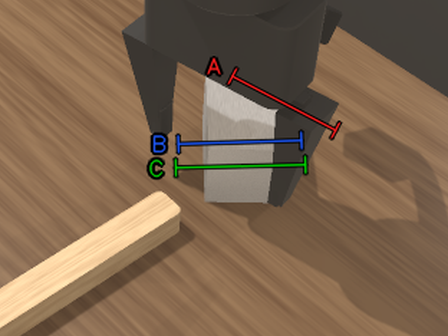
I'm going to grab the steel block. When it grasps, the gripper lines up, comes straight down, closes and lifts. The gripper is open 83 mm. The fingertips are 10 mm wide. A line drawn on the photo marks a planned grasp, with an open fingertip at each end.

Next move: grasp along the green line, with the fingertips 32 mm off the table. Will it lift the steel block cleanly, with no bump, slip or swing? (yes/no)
no
